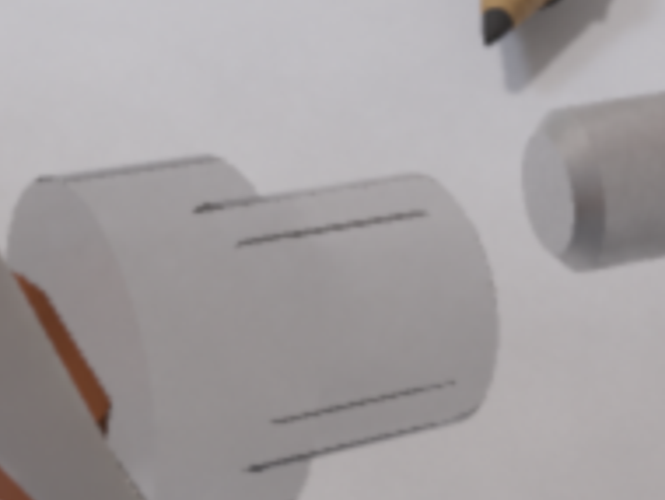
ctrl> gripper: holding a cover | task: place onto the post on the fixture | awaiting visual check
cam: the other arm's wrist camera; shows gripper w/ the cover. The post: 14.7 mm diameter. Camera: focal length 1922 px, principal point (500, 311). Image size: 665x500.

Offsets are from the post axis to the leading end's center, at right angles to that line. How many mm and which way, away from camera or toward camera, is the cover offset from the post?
1.5 mm toward the camera.
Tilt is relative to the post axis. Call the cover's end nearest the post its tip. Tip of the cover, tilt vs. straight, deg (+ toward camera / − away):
-11°
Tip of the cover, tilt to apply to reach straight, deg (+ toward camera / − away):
11°
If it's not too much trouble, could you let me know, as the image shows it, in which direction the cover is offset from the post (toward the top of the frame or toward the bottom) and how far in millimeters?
Toward the bottom of the frame, 7.0 mm
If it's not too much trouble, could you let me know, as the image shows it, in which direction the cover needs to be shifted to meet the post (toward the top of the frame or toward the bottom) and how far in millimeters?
Toward the top of the frame, 7.0 mm
